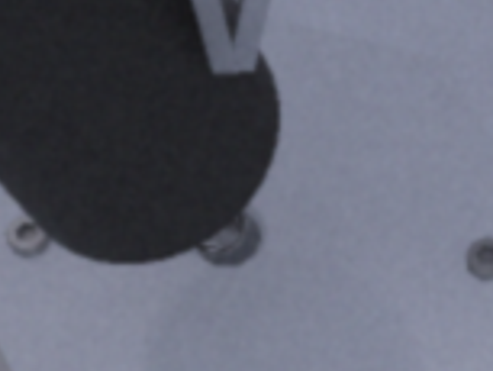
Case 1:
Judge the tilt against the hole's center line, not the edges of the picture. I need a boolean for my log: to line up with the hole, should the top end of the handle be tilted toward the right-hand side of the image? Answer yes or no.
yes

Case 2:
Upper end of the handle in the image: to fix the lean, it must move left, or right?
right

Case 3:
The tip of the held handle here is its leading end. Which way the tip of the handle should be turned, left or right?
It should be turned to the left.

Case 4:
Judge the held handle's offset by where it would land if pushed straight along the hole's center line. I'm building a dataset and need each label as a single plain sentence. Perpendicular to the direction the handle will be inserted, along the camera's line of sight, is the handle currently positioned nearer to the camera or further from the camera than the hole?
It is positioned nearer to the camera.

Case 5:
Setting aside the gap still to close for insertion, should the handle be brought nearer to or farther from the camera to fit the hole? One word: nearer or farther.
farther

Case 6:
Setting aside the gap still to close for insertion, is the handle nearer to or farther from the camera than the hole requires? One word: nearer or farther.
nearer

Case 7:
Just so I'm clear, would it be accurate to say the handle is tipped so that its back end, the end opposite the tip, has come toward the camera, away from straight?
Yes

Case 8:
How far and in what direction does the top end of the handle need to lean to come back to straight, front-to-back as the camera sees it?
3.1° away from the camera
